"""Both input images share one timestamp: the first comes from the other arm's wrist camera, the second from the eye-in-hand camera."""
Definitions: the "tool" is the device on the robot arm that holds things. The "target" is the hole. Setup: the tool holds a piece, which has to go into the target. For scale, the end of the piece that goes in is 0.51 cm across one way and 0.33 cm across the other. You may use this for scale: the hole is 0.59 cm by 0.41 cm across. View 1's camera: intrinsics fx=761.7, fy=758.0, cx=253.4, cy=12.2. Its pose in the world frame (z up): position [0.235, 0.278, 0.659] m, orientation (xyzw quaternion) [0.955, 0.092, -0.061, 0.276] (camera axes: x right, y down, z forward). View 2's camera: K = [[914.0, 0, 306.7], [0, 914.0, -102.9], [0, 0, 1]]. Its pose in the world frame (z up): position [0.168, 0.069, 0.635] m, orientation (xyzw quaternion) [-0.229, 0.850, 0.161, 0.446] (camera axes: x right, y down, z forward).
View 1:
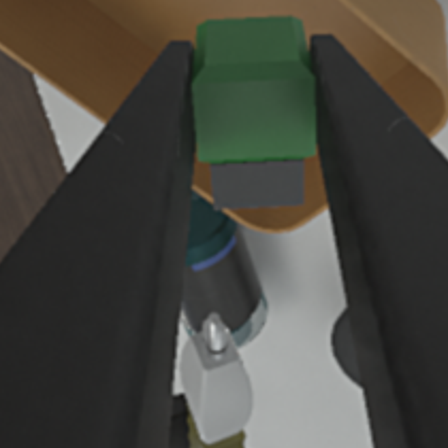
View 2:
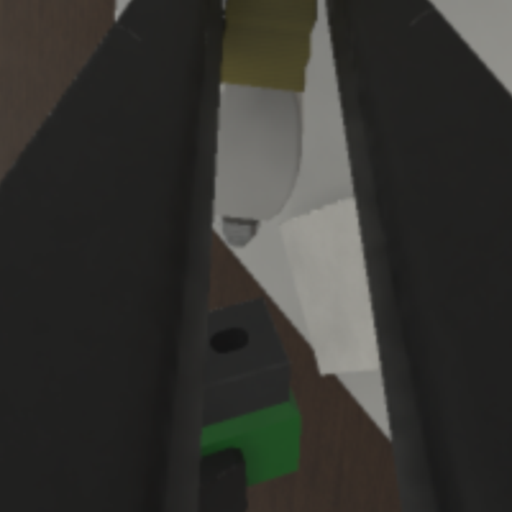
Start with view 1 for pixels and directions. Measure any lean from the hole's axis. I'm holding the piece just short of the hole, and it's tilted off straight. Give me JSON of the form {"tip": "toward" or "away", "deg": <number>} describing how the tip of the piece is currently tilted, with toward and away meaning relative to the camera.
{"tip": "toward", "deg": 5}
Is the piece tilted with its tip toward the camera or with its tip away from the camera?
It's tilted 5° with its tip toward the camera.
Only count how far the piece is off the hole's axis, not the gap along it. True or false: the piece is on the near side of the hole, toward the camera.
True
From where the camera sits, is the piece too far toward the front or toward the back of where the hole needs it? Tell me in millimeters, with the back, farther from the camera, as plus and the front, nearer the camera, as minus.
-1 mm
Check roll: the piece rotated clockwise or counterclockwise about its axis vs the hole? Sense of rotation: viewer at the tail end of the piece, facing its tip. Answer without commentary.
clockwise
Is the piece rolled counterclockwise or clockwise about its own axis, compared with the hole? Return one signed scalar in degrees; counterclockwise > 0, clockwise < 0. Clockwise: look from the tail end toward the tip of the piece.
-21
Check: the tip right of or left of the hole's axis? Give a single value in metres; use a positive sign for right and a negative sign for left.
-0.008
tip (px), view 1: (214, 318)
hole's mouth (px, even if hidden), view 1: (257, 177)
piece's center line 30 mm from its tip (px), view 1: (216, 427)
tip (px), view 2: (236, 242)
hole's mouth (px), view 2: (229, 340)
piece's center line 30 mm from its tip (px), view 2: (264, 50)
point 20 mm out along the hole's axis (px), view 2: (230, 237)
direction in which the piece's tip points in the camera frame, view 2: [-0.14, 0.90, 0.40]
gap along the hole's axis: 0.027 m
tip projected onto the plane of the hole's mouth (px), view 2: (234, 388)
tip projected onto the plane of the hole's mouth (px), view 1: (203, 186)
